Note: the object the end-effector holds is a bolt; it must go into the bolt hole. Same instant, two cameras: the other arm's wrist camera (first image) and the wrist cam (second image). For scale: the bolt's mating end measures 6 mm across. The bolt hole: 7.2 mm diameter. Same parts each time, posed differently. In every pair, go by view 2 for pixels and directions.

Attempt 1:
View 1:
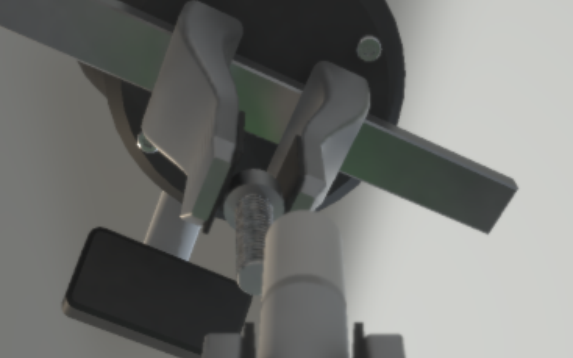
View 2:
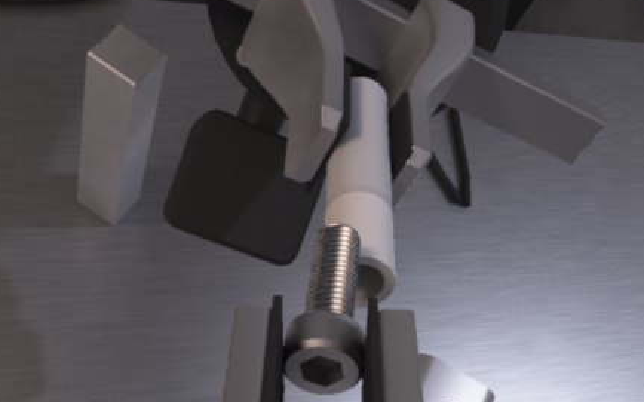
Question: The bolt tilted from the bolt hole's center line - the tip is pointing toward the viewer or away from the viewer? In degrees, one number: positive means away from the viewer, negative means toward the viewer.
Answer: +3
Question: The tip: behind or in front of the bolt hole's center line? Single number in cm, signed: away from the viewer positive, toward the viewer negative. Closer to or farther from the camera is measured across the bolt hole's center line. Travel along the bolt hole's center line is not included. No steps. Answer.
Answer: -0.84
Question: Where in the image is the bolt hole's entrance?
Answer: (358, 282)
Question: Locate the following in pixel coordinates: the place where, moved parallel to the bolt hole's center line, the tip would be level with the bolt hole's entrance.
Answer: (338, 236)

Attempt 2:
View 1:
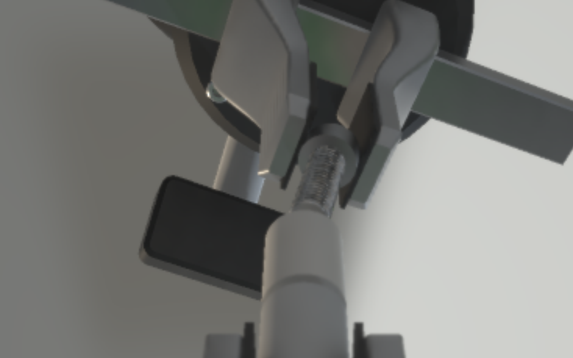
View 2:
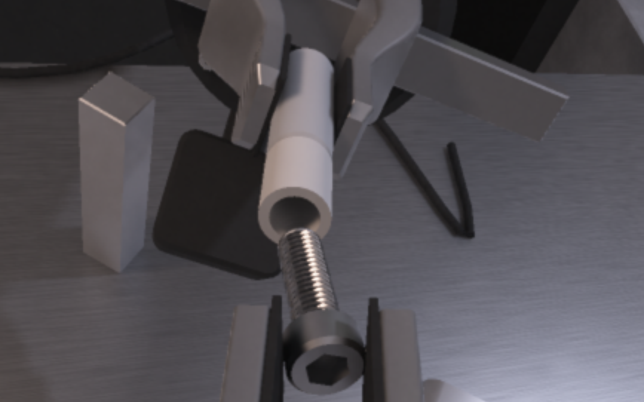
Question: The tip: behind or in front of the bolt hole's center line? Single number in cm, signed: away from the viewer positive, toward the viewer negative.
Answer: -0.09
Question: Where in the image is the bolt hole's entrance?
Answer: (294, 218)
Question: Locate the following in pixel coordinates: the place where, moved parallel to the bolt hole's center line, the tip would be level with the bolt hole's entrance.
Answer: (301, 213)

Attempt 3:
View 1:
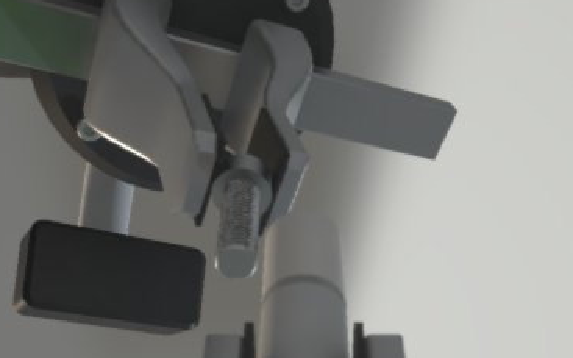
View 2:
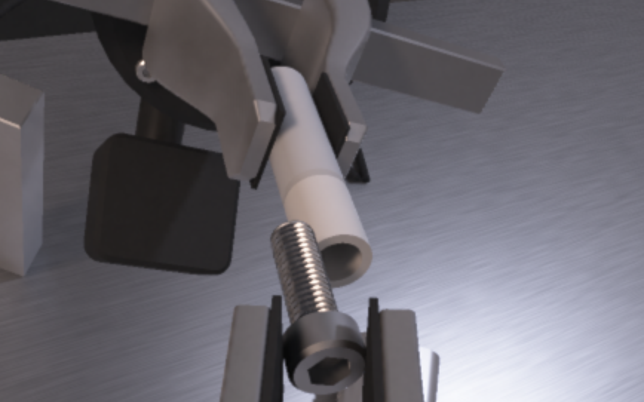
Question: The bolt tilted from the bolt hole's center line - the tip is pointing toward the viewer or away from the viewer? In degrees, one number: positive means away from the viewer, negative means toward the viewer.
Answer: 0
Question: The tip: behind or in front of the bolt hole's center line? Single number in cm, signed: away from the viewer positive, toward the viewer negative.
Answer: -0.96
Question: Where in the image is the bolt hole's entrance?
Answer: (337, 262)
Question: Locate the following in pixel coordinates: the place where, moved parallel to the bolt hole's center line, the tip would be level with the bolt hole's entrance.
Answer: (288, 224)

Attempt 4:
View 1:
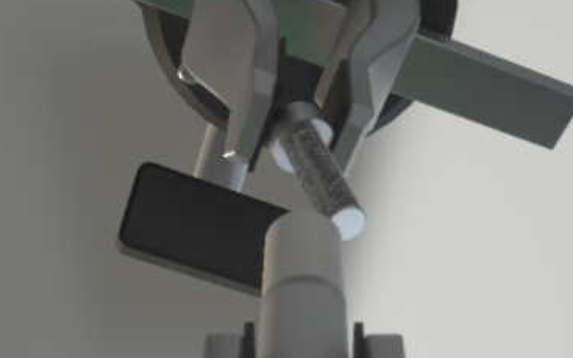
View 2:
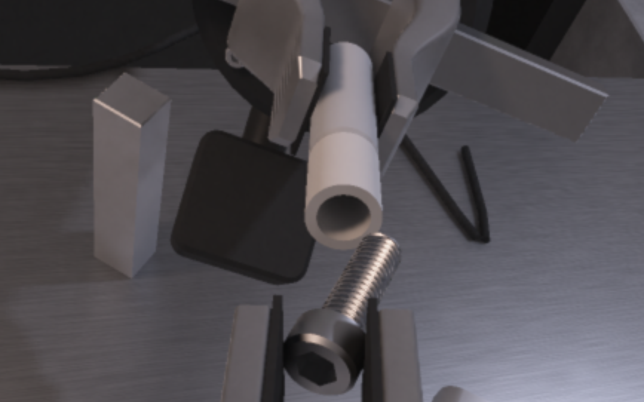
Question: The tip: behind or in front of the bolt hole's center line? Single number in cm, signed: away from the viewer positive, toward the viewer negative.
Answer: +0.32
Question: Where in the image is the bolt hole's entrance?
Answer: (343, 218)
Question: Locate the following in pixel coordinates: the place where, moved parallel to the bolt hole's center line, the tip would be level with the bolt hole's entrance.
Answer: (380, 237)

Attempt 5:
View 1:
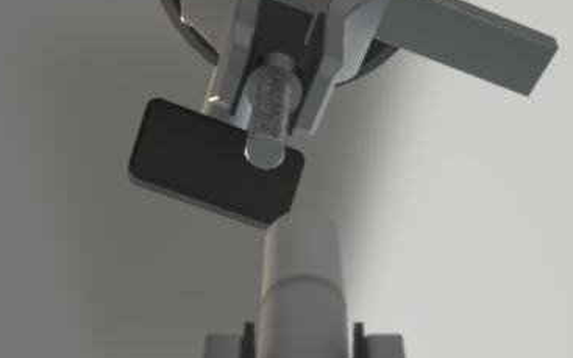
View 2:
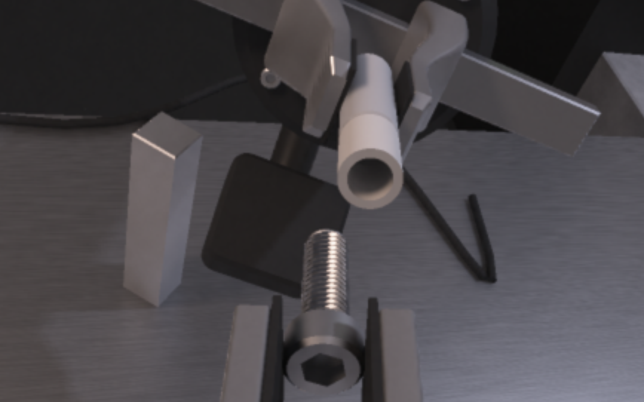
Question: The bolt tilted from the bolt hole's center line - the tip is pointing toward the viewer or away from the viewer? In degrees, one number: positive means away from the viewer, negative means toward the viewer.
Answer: -5
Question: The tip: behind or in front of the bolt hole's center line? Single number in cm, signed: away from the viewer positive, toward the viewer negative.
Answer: -0.06
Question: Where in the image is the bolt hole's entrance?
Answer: (370, 179)
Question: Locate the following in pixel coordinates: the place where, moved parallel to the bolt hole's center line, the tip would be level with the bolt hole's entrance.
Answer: (330, 175)
